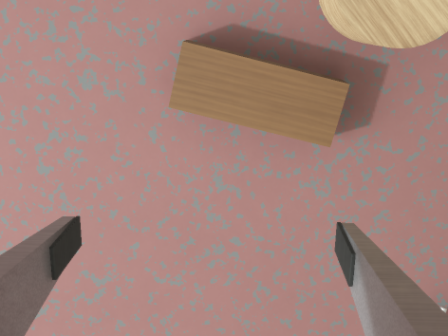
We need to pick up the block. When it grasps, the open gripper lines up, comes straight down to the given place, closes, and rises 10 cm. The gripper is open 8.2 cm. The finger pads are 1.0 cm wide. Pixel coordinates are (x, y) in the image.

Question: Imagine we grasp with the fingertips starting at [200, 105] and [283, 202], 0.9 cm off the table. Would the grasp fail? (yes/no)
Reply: yes
